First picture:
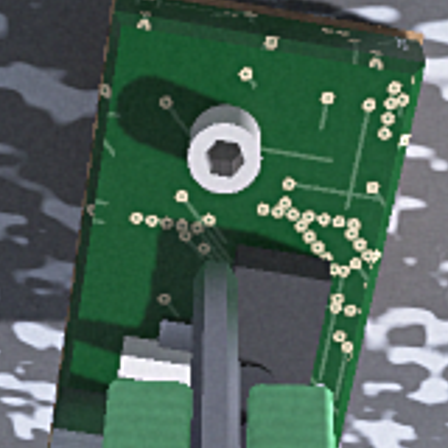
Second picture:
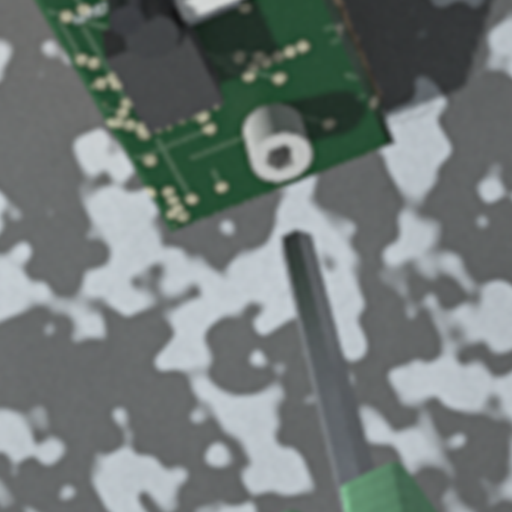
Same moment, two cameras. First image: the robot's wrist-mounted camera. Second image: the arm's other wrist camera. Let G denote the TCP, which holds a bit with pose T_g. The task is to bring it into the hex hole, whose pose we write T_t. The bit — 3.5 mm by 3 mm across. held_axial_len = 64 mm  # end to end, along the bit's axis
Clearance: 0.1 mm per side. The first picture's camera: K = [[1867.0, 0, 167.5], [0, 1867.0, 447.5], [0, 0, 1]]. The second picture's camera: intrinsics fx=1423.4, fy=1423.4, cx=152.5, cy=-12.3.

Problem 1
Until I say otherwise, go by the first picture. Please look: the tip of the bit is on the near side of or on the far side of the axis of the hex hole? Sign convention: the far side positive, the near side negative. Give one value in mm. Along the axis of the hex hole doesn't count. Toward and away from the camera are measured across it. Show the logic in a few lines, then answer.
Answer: The first picture: tip at [215, 277], hex hole at [224, 158]
The second picture: tip at [295, 240], hex hole at [281, 157]
Let g be the gap along the axis, d the offset away from the first picture's camera, and s the offset to the right in the first picture
s ≈ -0.3 mm
In the first picture it looks 9.4 mm out along the axis: 0.33 g + 0.95 d = 9.4
In the second picture it looks 7.9 mm out along the axis: 0.66 g - 0.72 d + 0.21 s = 7.9
Solving: g = 16.6 mm, d = 4.1 mm
So: +4.1
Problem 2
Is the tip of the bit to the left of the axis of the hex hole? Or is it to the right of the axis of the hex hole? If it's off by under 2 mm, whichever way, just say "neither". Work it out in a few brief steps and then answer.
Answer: Tip at [215, 277], hex hole at [224, 158]
Gap along the axis ≈ 16.8 mm
Pushed straight in, it lands at [218, 203]
Its miss has a component of 4.0 px left
Scale that way ≈ 11.41 px/mm
Offset = 4.0 / 11.41 = 0.4 mm
So: neither
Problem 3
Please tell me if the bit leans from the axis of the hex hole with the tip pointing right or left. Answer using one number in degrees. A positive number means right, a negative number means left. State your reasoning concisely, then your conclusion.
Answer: Tip at [215, 277]
20 mm back along its center line: [214, 389]
If it were straight, that would be at [210, 386]
The difference has a component of 3.7 px right
At about 14.12 px/mm, that's 3.7 / 14.12 = 0.3 mm
Its back end leans asin(0.3 / 20) = 1° that way, so its tip points left
So: -1
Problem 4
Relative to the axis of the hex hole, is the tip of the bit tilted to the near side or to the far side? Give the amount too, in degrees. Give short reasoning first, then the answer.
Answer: If it were straight, the bit would be seen about 23° from end-on
It's seen about 23° from end-on
Its back end leans 23 - 23 = 0°
So: 0°
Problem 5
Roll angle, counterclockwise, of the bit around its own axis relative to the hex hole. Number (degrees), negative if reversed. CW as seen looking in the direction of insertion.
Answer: +8
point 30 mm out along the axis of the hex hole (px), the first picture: [219, 294]
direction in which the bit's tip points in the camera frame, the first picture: [0.03, -0.48, 0.88]
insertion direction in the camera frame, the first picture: [0.04, -0.47, 0.88]
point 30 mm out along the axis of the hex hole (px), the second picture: [341, 371]
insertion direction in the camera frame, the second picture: [-0.10, -0.54, 0.84]
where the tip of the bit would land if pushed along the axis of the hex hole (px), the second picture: [266, 131]
